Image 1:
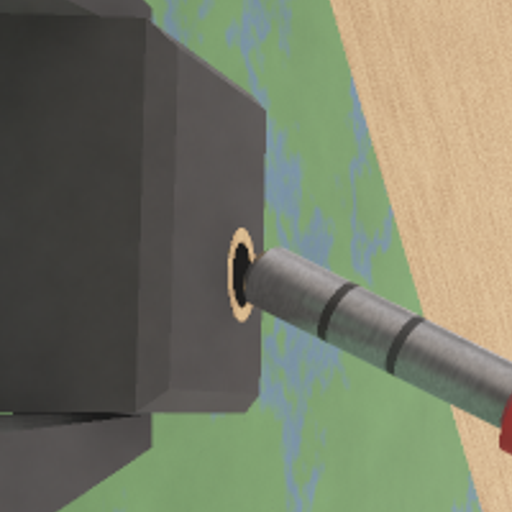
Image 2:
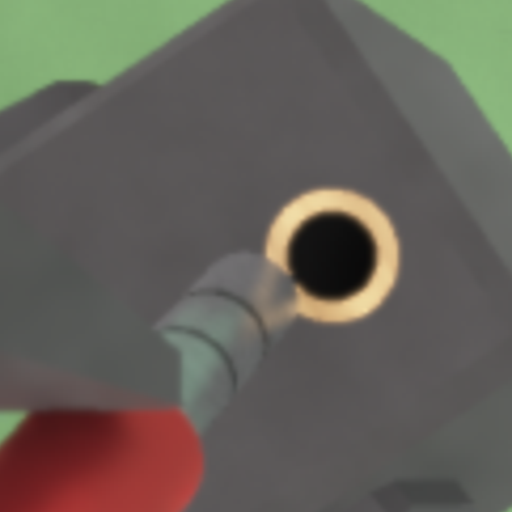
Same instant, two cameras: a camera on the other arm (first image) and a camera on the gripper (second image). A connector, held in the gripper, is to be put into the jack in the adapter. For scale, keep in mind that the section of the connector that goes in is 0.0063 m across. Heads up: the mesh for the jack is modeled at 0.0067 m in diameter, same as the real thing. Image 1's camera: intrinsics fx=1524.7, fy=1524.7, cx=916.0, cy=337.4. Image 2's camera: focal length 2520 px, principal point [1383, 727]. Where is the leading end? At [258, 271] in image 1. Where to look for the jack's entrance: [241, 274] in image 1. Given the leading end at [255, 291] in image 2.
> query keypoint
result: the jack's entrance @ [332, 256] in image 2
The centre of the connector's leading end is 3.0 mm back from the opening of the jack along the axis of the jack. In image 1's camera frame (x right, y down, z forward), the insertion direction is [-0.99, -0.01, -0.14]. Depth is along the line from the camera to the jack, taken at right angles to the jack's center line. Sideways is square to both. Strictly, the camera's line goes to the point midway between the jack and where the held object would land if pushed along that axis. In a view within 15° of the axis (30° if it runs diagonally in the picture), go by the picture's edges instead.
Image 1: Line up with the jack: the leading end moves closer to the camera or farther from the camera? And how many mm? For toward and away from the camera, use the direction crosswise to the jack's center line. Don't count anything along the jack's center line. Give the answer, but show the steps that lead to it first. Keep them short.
Image 1: leading end at [258, 271], jack at [241, 274]
Image 2: leading end at [255, 291], jack at [332, 256]
Let g be the gap along the axis, d the offset away from image 1's camera, and s the offset downward in image 1
s ≈ -0.4 mm
In image 1 it looks 1.5 mm out along the axis: 0.96 g + 0.27 d = 1.5
In image 2 it looks 4.5 mm across the axis (down is positive): -0.88 d + 0.47 s = 4.5
Solving: g = 3.1 mm, d = -5.3 mm
Answer: Farther, 5.3 mm

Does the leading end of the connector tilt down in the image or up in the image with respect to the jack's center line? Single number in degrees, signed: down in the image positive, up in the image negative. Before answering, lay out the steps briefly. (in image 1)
Leading end at [258, 271]
20 mm back along its center line: [436, 360]
If it were straight, that would be at [467, 274]
The difference has a component of 85.4 px down in the image
At about 10.11 px/mm, that's 85.4 / 10.11 = 8.4 mm
Its tail end leans asin(8.4 / 20) = 25° that way, so its leading end points up in the image
Answer: -25

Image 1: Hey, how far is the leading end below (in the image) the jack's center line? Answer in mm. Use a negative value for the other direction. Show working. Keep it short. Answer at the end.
Leading end at [258, 271], jack at [241, 274]
Gap along the axis ≈ 3.0 mm
Pushed straight in, it lands at [226, 271]
Its miss has a component of 3.6 px up in the image
Scale that way ≈ 10.03 px/mm
Offset = 3.6 / 10.03 = 0.4 mm
Answer: -0.4

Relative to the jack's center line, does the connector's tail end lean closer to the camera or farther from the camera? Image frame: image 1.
Closer
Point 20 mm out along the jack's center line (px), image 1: [445, 277]
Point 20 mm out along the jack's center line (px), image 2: [205, 202]
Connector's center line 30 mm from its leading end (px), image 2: [117, 450]
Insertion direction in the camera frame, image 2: [-0.01, -0.01, 1.00]
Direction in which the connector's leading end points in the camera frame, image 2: [-0.11, -0.47, 0.87]
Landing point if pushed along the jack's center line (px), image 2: [273, 298]

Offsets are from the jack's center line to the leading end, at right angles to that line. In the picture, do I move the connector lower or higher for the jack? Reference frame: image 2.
Move it higher in the picture.
